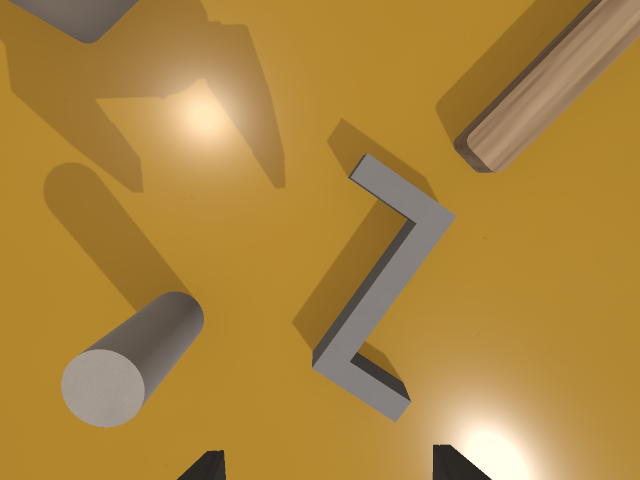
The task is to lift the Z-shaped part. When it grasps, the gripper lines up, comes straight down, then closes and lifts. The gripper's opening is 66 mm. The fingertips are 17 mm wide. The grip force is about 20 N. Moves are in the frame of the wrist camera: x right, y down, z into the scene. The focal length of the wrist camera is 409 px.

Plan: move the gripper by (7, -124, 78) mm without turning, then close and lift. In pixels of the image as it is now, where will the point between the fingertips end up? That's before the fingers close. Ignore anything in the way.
(339, 142)

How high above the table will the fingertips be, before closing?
10 mm

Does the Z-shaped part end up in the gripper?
No
